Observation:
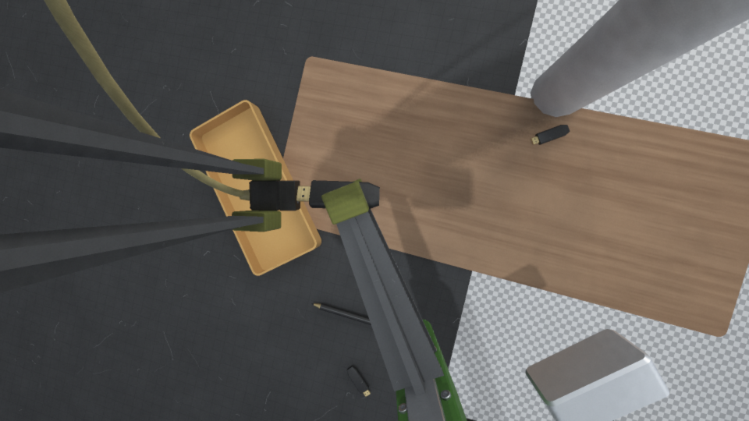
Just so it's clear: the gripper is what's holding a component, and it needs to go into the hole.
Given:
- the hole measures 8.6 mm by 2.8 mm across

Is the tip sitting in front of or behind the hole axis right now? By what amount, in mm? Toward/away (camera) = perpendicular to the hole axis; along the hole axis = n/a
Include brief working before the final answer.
Tip at (297, 193), hole at (297, 195)
Gap along the axis ≈ 0.9 mm
Pushed straight in, it lands at (295, 193)
Its miss has a component of 1.9 px toward the viewer
Scale that way ≈ 0.56 px/mm
Offset = 1.9 / 0.56 = 3.4 mm
=> 3.4 mm in front
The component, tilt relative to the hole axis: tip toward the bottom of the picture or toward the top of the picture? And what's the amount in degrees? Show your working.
Tip at (297, 193)
30 mm back along its center line: (356, 195)
If it were straight, that would be at (356, 193)
The difference has a component of 1.8 px toward the bottom of the picture
At about 1.98 px/mm, that's 1.8 / 1.98 = 0.9 mm
Its back end leans asin(0.9 / 30) = 2° that way, so its tip points toward the top of the picture
=> 2° up
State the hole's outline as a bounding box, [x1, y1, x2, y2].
[296, 187, 298, 203]
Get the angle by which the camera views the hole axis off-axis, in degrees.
74
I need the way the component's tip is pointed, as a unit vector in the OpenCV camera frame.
[-1.00, -0.04, 0.03]
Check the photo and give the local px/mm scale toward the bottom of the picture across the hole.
1.9
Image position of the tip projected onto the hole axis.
(299, 195)
